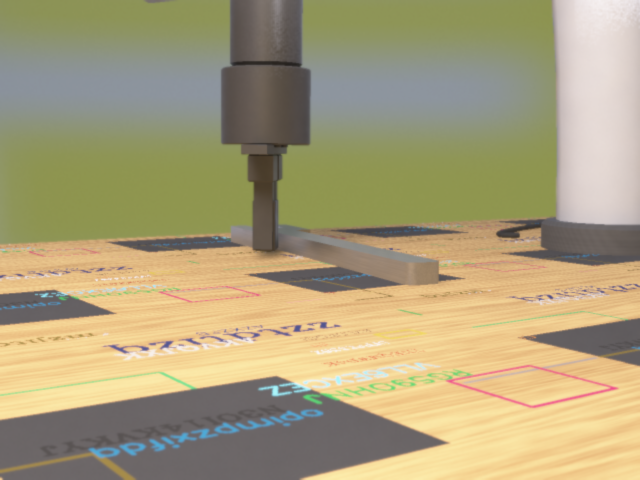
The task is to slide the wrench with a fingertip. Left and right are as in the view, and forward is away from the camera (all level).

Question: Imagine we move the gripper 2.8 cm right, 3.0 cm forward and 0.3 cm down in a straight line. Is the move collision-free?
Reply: No
